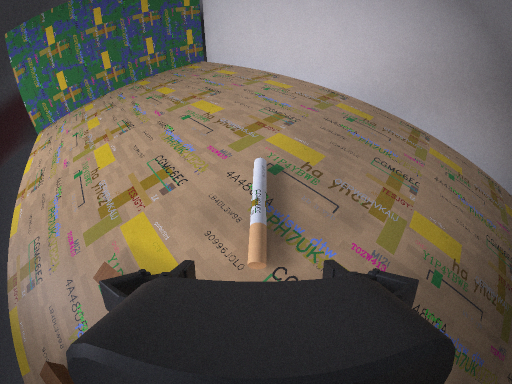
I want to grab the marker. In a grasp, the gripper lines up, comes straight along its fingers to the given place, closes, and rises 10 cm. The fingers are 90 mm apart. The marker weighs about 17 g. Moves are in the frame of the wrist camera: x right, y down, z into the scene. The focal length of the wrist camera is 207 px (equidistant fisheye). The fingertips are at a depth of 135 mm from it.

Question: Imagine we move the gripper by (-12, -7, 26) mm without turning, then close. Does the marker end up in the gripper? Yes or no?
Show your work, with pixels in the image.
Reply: Open fingertips: (190, 250) and (300, 252)
Their height above the table: 23 mm
Way in: clear.
Between the pads: nothing. They close 3 mm short of it.
Answer: No
